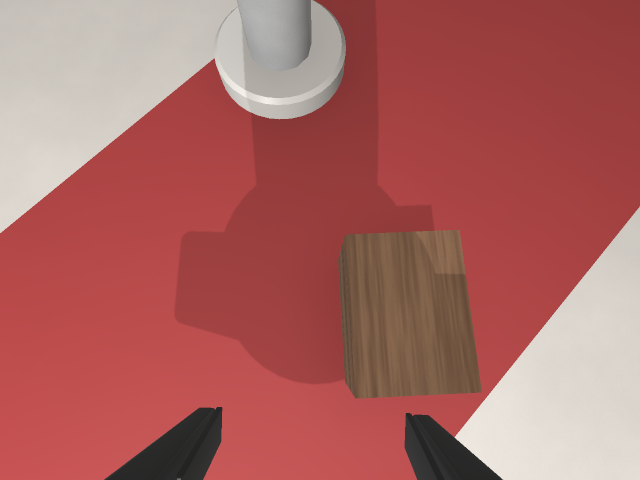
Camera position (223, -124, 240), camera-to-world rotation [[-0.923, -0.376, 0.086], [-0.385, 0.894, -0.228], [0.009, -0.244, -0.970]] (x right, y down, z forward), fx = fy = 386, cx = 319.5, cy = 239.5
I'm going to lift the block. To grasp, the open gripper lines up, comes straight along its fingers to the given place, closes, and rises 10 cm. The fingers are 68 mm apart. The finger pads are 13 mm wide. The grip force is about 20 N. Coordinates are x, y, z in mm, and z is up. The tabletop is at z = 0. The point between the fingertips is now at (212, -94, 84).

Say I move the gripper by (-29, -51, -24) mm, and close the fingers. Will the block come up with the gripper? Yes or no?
Yes

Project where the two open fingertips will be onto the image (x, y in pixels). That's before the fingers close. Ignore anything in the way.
(341, 326) and (490, 331)

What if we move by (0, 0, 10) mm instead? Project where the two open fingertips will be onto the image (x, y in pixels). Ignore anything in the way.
(215, 430) and (411, 436)

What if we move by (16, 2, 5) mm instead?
(176, 413) and (364, 419)
